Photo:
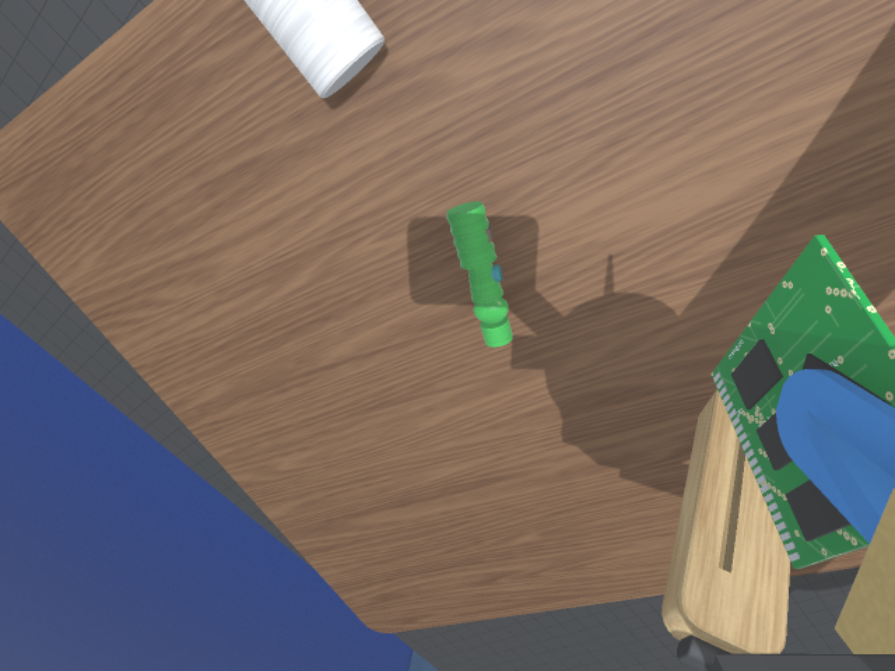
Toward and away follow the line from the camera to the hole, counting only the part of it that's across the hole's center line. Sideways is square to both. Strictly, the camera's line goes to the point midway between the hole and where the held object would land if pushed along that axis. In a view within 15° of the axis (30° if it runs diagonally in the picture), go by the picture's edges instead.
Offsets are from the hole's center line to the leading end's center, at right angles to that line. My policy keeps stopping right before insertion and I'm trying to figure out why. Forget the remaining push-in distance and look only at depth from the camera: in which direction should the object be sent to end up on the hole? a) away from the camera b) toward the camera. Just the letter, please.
a
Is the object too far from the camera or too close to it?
Too close to the camera, by 5.5 mm.
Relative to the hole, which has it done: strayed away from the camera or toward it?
toward
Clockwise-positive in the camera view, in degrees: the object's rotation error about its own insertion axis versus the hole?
-30°
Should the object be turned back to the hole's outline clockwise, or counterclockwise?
clockwise
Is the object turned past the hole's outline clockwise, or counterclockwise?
counterclockwise
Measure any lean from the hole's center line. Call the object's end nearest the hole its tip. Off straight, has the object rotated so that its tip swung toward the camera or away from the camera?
Away from the camera
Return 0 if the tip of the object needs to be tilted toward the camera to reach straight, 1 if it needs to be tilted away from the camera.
0
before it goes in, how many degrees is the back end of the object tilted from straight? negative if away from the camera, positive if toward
+4°
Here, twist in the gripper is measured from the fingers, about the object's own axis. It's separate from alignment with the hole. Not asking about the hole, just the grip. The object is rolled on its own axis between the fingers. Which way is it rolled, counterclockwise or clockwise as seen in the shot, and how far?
Counterclockwise, 5°
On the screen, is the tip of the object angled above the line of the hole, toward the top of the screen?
Yes
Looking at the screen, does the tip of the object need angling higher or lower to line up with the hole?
Lower
